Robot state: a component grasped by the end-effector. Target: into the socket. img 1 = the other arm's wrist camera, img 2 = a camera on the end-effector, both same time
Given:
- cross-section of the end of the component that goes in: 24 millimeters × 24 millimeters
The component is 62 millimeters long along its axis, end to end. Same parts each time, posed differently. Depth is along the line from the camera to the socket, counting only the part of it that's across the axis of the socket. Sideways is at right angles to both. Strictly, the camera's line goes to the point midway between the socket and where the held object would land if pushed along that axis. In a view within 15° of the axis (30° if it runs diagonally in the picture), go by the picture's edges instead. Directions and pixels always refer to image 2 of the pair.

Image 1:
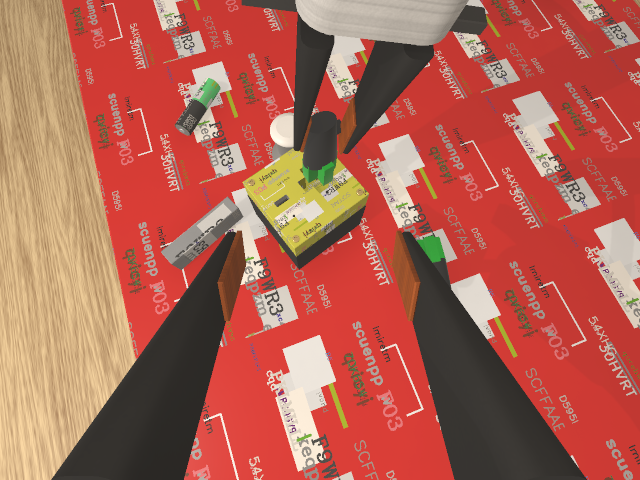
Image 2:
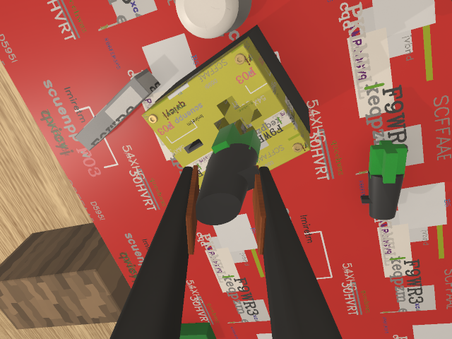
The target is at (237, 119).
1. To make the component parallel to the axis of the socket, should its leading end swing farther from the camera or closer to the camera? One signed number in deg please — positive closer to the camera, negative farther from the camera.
+1

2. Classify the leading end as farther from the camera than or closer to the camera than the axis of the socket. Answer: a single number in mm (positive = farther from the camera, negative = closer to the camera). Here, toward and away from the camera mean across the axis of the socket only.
+4.3

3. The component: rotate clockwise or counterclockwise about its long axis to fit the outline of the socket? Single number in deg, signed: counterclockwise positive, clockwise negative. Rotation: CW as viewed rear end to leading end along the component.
+5
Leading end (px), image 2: (237, 144)

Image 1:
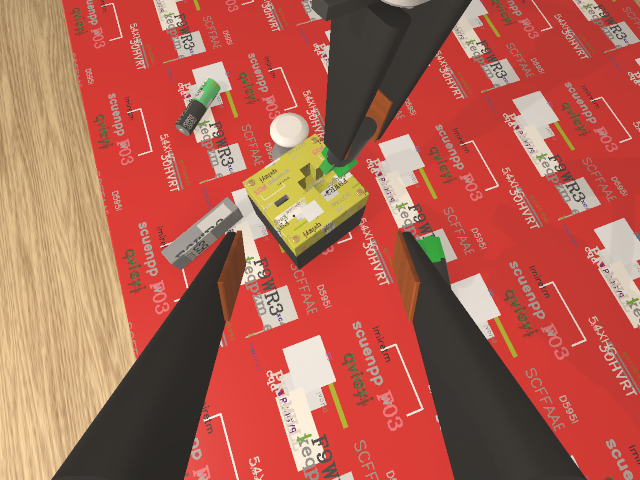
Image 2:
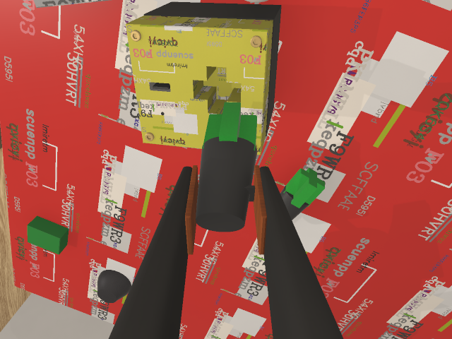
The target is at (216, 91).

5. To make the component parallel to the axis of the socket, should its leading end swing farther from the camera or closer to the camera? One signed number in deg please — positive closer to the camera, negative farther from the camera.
-11

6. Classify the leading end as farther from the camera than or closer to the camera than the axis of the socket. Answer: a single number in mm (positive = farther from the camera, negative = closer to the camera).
+0.5

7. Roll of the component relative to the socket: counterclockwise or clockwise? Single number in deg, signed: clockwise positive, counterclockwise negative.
0
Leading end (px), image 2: (233, 120)

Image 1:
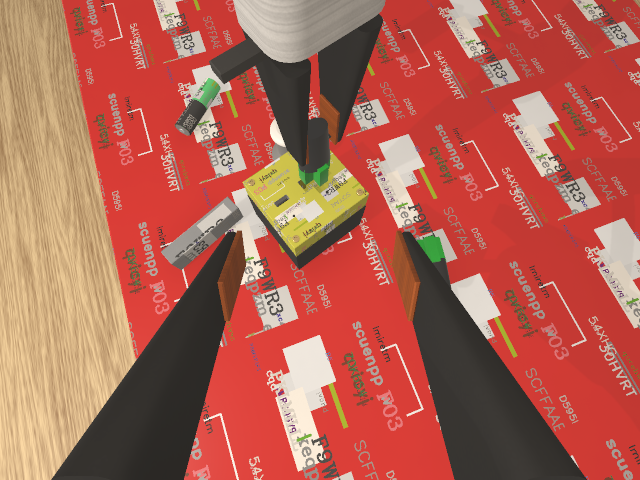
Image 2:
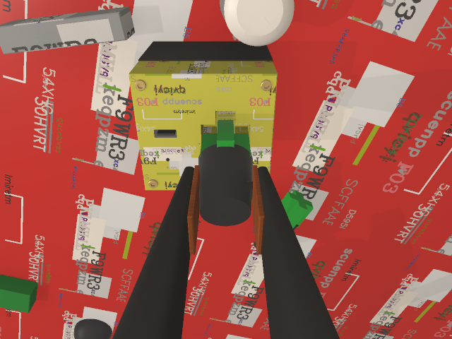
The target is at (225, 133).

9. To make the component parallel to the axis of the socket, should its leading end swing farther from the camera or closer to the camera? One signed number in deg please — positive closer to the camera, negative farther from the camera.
0

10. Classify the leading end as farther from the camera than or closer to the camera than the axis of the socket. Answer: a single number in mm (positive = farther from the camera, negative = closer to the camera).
0.0

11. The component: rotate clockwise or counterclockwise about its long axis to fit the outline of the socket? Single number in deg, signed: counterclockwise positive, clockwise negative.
0
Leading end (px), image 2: (225, 139)

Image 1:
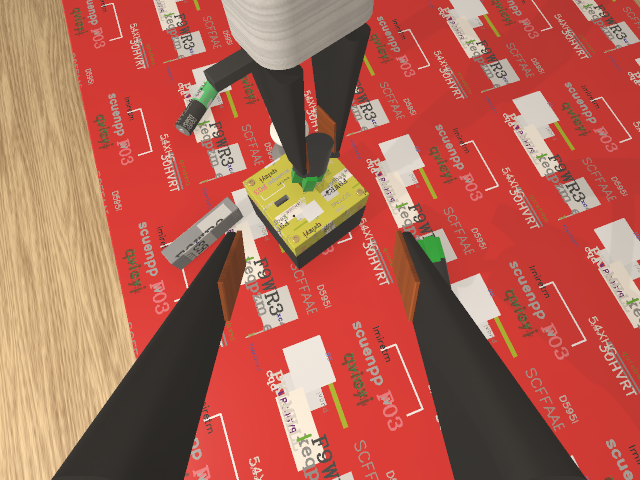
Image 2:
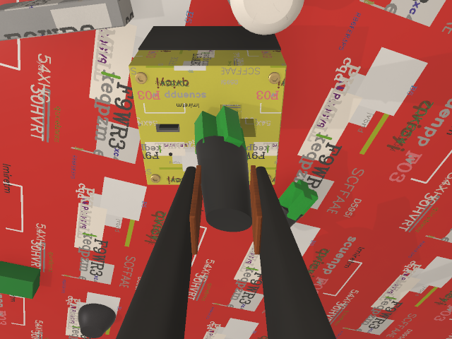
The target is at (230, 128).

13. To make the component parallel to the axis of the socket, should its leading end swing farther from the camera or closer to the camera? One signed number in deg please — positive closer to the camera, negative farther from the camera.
-9

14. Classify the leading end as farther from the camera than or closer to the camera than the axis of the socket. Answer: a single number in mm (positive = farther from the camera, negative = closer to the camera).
-3.1

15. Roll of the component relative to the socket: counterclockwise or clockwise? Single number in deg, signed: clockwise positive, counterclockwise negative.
+31
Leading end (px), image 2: (218, 124)
